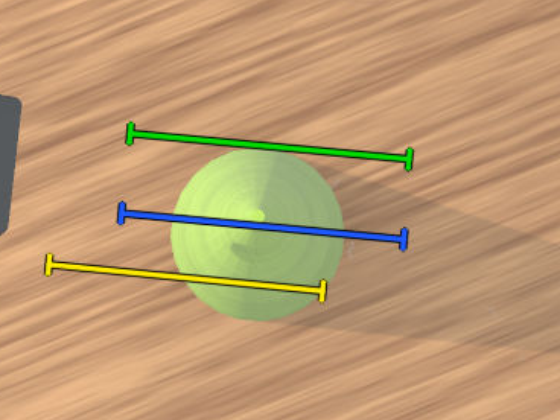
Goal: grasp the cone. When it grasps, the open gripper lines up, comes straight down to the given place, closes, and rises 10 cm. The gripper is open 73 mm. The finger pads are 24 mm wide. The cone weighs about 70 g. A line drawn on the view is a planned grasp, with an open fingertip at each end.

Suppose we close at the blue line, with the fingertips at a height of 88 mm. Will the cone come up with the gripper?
Yes
